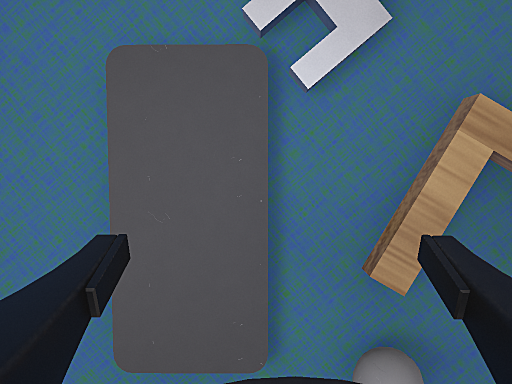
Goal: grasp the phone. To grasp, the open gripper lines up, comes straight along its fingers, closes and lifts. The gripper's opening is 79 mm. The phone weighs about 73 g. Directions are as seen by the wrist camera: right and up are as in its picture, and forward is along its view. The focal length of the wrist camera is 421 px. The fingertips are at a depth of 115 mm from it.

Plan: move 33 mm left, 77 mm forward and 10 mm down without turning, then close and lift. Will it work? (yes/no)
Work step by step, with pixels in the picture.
Open fingertips: (108, 246) and (281, 247)
Their height above the table: 5 mm
Way in: clear.
The fingers overlap it by 5 mm from their tips.
Width at the pads: 70 mm
Once gripped, the pads press on it head-on.
Weight: about 73 g
Center of mass: (190, 212)
The pads can hold that.
Answer: yes

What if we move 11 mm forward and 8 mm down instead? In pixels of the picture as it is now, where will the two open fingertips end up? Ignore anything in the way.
(140, 268) and (404, 269)

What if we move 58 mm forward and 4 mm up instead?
(171, 217) and (363, 218)

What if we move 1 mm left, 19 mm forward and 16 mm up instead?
(143, 189) and (391, 189)

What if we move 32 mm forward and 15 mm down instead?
(156, 277) and (383, 278)

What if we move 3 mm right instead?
(139, 245) and (429, 246)

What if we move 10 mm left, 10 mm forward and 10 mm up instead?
(104, 206) and (371, 207)
